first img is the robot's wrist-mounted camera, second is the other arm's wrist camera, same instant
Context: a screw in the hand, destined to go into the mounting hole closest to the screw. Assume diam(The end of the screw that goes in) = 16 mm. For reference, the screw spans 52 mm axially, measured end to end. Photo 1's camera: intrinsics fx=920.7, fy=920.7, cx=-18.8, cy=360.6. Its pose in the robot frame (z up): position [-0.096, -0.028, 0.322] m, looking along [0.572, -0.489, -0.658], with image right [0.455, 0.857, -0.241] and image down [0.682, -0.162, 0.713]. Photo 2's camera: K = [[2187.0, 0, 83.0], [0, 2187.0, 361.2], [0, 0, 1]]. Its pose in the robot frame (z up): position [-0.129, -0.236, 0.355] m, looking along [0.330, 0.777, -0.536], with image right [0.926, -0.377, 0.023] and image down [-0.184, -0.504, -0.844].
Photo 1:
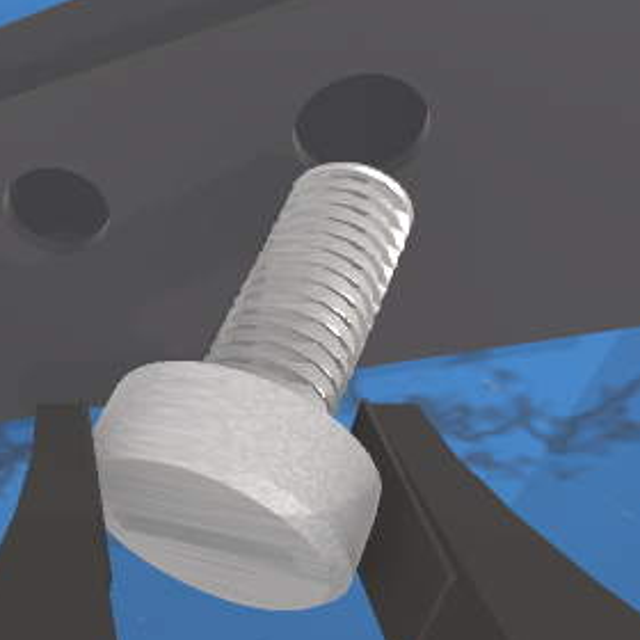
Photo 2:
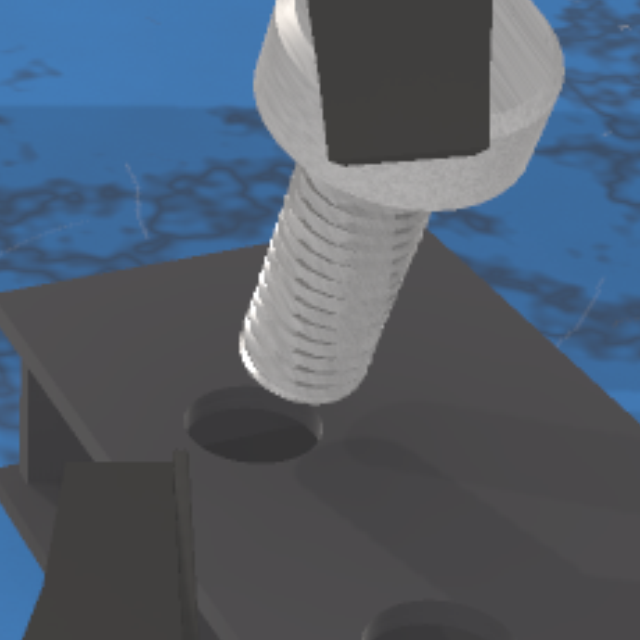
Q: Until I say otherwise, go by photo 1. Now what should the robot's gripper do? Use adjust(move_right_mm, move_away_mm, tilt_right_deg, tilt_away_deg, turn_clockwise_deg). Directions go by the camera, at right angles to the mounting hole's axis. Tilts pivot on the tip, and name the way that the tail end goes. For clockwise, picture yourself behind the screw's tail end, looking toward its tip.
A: adjust(1.4, -4.8, 18, -5, 0)
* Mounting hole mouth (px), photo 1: (360, 131)
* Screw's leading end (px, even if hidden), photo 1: (352, 206)
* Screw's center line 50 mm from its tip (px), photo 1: (207, 520)
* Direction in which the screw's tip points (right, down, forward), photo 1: [0.49, -0.74, 0.45]
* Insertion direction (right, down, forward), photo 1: [0.24, -0.71, 0.66]
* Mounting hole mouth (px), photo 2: (253, 423)
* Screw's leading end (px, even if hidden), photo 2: (301, 356)
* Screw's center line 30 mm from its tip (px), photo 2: (367, 179)
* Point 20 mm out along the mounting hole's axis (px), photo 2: (264, 282)
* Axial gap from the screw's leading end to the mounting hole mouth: 1.00 cm
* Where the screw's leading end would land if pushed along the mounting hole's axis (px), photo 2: (294, 426)
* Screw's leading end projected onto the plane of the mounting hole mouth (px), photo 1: (350, 162)
